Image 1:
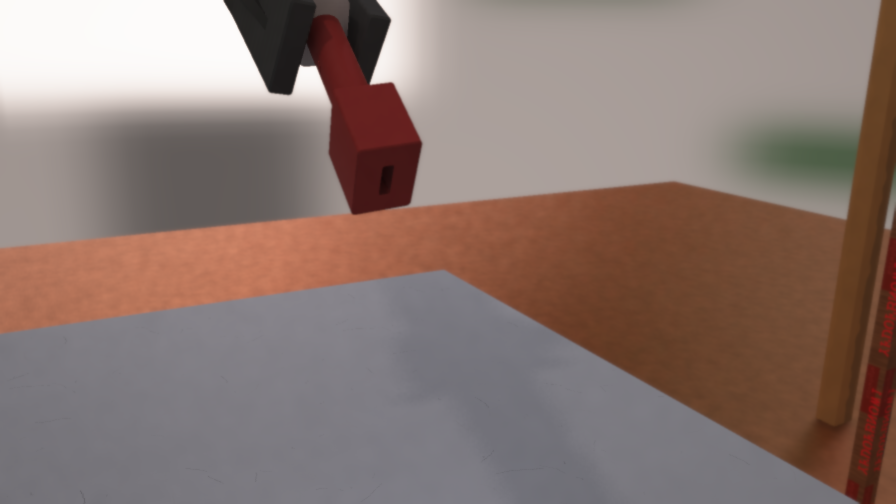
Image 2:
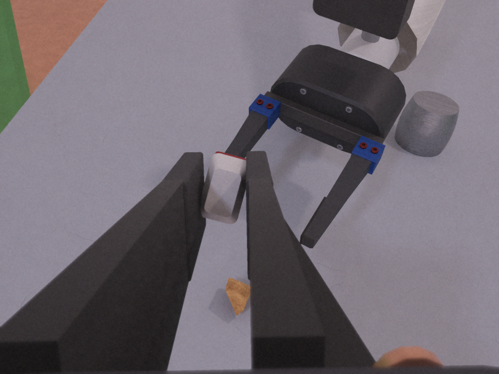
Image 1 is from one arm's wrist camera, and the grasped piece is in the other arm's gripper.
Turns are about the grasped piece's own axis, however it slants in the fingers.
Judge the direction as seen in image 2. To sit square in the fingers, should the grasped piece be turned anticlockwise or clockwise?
anticlockwise

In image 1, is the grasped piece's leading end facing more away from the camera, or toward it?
toward

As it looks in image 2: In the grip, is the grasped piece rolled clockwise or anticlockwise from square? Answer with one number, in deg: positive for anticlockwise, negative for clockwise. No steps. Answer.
-16

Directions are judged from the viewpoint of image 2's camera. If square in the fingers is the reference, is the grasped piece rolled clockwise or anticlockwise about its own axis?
clockwise
